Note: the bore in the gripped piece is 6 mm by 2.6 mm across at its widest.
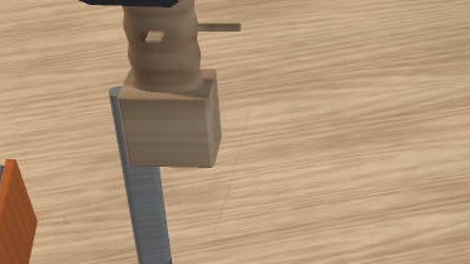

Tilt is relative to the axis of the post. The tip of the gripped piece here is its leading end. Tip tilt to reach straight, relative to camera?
6.7° away from the camera.
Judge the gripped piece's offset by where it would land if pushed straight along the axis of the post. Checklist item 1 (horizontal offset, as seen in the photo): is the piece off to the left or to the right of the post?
Right
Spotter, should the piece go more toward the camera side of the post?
No
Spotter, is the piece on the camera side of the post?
Yes
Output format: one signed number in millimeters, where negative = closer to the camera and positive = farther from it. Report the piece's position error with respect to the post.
-15
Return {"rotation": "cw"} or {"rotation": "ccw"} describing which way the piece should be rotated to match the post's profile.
{"rotation": "ccw"}
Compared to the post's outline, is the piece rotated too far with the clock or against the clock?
with
